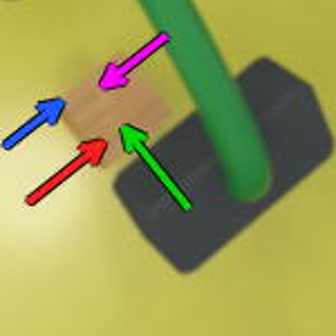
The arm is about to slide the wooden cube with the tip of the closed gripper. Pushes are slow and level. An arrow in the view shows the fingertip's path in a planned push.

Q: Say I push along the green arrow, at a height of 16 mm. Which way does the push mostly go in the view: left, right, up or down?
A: up

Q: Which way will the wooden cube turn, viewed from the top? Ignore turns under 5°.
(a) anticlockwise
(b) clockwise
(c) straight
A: c
